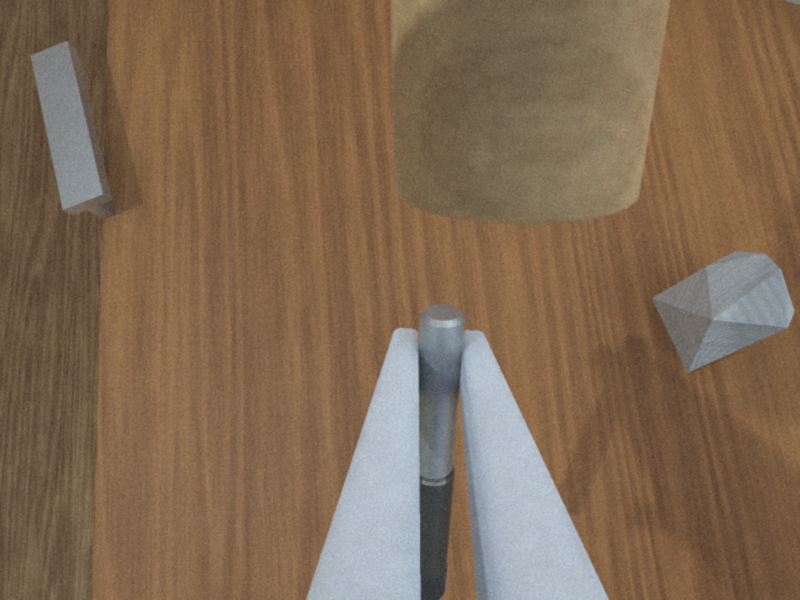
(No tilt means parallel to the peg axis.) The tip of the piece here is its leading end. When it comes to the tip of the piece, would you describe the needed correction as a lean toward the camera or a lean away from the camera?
Away
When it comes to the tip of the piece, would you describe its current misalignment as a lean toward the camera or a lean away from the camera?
Toward
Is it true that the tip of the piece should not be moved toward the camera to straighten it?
Yes
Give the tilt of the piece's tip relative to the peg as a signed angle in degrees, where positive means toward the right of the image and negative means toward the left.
+2.5°
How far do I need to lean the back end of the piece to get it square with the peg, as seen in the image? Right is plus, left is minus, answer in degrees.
2.5°
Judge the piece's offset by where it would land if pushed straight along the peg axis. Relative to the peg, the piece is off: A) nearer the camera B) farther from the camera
A
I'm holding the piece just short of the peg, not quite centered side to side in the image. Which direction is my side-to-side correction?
Leftward.
